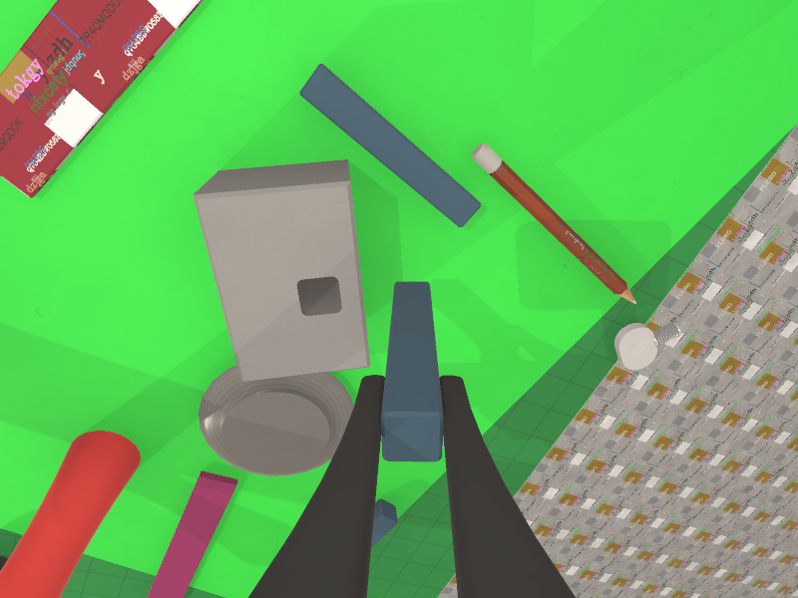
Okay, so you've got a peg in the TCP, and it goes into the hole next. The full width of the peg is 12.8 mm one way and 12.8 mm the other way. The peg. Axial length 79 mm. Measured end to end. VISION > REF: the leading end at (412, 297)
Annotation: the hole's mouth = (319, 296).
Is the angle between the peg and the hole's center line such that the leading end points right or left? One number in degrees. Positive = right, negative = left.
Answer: +7.9
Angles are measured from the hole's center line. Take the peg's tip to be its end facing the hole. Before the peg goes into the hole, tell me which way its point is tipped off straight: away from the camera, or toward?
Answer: Away
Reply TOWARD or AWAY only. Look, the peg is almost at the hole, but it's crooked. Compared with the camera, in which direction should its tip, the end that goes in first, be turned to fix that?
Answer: TOWARD
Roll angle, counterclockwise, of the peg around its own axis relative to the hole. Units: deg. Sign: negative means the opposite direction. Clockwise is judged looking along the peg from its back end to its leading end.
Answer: -3.1
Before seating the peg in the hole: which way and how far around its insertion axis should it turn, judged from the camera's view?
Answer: counterclockwise 3.1°
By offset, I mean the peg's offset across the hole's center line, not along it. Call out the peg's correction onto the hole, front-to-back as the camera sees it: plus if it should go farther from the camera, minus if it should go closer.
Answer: -4.5 mm
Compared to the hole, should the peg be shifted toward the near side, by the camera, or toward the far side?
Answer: Toward the near side, 4.5 mm.
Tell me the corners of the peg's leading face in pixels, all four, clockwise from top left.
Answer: (396, 282), (428, 282), (427, 311), (396, 311)
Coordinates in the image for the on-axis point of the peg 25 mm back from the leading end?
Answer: (412, 327)
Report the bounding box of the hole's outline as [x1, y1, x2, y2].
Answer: [295, 275, 342, 316]
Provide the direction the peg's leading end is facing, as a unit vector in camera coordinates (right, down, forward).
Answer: [0.03, -0.38, 0.93]
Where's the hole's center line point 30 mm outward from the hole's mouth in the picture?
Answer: (317, 340)
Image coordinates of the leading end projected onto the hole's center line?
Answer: (319, 298)
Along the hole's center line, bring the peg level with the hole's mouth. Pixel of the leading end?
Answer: (411, 295)
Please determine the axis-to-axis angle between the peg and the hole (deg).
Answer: 9.4
